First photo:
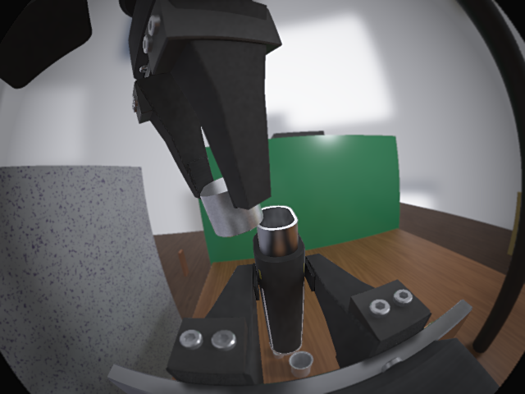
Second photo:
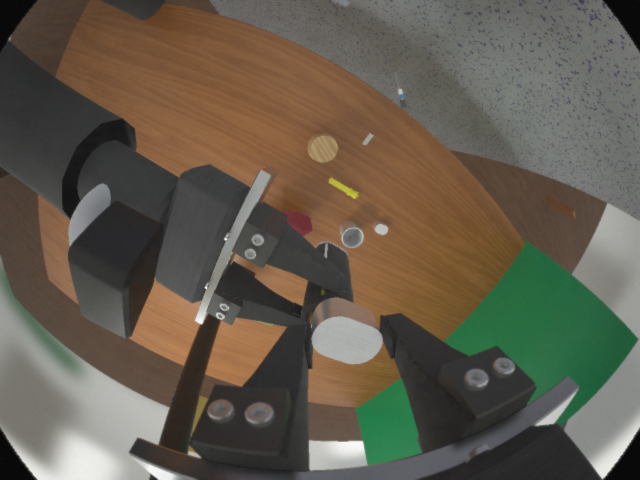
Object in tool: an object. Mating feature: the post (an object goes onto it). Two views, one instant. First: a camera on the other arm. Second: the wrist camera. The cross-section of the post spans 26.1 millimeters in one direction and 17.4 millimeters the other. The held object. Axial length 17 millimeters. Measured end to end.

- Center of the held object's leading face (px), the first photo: x=238, y=218
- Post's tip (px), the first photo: x=275, y=216
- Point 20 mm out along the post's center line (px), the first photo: x=270, y=171
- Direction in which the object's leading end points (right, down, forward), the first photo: [0.27, 0.91, 0.32]
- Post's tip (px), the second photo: x=328, y=339
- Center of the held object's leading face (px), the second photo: x=343, y=321
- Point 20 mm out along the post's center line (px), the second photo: x=326, y=370
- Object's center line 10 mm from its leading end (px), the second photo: x=346, y=333
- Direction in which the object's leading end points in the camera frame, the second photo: [-0.02, -0.21, 0.98]
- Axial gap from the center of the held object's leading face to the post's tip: 2 mm
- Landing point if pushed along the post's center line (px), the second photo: x=343, y=318
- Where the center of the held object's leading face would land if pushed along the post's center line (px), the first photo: x=239, y=222
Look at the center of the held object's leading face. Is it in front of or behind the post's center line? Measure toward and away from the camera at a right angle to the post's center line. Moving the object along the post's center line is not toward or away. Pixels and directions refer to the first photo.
In front
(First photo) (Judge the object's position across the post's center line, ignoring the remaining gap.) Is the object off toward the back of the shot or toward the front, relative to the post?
Toward the front
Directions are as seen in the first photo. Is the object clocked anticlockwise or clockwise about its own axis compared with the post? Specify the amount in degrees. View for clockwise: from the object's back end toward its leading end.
6 degrees anticlockwise
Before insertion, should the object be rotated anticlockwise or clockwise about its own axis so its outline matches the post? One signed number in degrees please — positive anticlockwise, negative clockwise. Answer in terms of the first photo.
-6
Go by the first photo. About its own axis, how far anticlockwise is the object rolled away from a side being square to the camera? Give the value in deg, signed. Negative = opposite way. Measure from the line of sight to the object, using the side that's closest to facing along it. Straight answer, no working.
-5
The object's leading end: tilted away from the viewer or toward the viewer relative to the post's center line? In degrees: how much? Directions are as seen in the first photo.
1 degree away
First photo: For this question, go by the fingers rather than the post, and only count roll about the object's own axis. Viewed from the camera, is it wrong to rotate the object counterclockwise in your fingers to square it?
No
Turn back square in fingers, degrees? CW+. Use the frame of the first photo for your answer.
-32°
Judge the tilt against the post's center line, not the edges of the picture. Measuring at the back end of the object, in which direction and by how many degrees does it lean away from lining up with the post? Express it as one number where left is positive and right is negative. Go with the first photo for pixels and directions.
+10°
